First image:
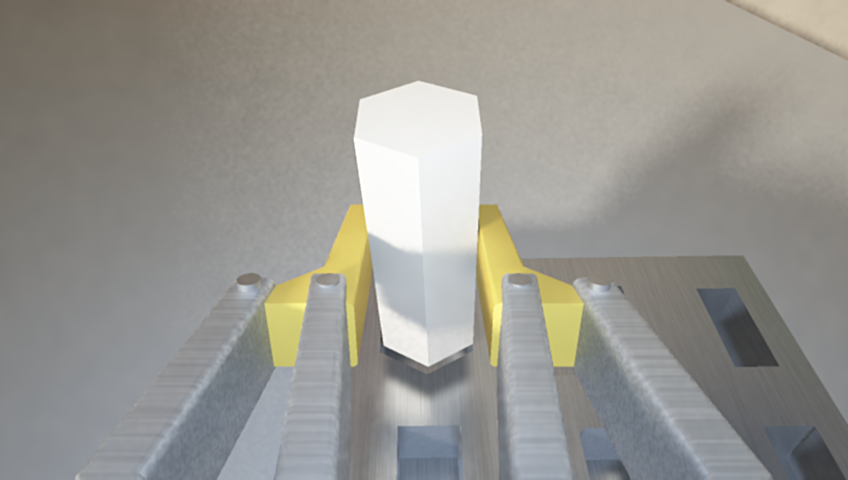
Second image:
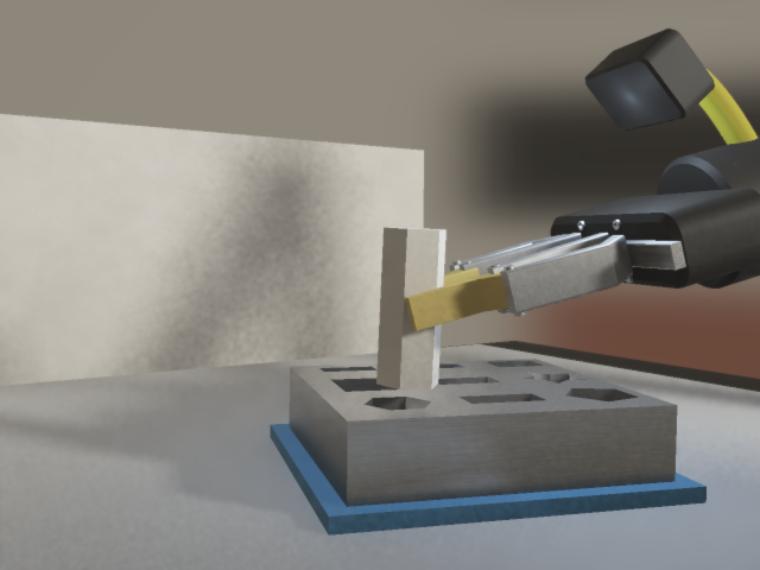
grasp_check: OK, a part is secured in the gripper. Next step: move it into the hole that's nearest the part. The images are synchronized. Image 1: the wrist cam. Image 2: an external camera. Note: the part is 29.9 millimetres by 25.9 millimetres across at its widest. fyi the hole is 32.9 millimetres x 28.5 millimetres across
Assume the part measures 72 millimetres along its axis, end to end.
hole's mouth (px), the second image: (398,403)
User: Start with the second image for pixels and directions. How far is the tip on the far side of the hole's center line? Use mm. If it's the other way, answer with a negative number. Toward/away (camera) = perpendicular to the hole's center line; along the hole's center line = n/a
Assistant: 2
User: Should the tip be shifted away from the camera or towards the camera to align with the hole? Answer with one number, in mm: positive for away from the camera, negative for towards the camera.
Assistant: -2
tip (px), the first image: (428,323)
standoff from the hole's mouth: 9 mm
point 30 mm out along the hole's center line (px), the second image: (399,338)
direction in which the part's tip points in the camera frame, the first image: [0.03, 0.72, 0.70]
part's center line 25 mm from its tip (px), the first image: (425,266)
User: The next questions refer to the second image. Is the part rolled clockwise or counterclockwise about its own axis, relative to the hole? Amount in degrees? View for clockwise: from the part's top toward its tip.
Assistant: 1° clockwise
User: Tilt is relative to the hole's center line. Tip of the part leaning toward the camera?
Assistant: No
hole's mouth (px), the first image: (426,330)
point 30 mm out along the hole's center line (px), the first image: (426,263)
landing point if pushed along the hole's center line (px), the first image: (428,341)
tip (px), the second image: (407,383)
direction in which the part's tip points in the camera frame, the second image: [-0.04, 1.00, 0.08]
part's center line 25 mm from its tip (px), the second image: (410,330)
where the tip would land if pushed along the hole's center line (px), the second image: (407,402)
